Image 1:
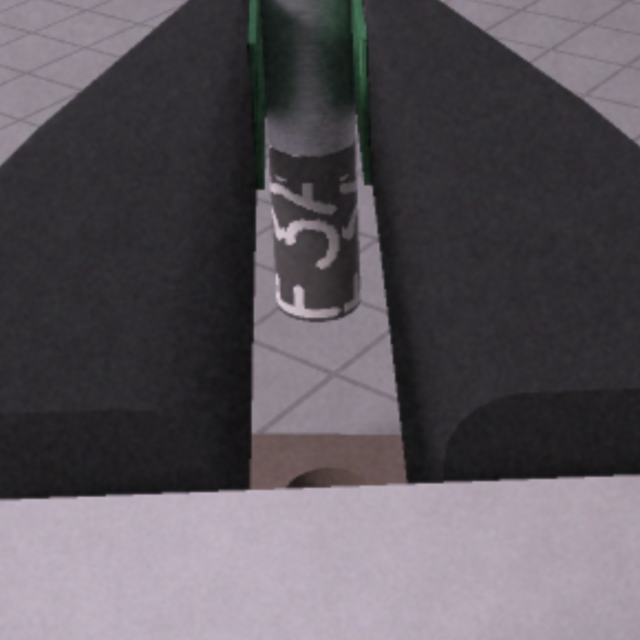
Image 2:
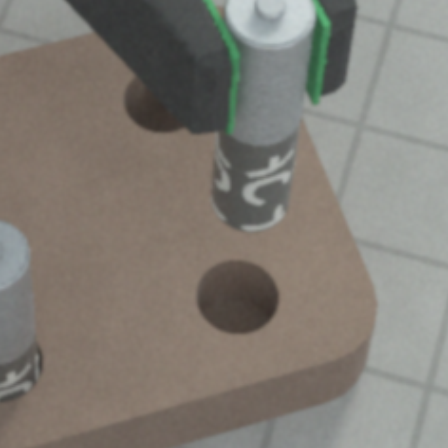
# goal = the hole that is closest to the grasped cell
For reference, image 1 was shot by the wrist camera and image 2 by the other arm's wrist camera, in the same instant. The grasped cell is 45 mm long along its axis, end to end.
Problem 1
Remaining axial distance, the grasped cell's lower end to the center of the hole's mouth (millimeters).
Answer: 29.1 mm
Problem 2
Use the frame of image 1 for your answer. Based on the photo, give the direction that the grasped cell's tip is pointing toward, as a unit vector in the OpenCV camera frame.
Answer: [0.05, 0.93, 0.37]
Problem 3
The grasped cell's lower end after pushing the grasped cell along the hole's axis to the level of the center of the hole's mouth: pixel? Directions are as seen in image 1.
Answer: [327, 493]
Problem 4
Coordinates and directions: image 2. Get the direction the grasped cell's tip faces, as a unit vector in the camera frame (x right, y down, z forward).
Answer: [-0.01, 0.56, 0.83]
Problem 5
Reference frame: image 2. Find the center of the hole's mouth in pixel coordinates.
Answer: [237, 296]
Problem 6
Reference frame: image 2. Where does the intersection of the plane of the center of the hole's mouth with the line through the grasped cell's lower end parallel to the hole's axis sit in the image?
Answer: [239, 300]
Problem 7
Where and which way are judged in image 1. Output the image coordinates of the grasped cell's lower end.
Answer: [318, 302]
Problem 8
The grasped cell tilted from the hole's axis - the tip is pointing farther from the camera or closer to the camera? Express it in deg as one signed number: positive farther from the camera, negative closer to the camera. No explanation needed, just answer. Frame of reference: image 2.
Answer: 1
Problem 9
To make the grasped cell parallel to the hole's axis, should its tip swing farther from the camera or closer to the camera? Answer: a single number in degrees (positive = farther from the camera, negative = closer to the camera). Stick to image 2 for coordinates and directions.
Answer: -1
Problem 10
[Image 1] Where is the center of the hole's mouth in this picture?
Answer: [328, 496]
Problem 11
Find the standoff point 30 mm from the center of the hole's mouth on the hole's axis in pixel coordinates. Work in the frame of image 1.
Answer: [318, 298]
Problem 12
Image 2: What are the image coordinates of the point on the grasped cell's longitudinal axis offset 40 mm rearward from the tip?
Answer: [267, 29]
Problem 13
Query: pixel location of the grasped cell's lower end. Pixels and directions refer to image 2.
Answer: [249, 198]
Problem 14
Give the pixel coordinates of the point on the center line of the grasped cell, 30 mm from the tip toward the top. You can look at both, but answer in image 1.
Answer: [309, 78]
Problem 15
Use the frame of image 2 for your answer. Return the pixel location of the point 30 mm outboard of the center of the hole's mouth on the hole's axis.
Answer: [247, 190]
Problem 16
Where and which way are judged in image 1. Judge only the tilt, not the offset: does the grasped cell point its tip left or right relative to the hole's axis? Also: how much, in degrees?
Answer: 0 degrees
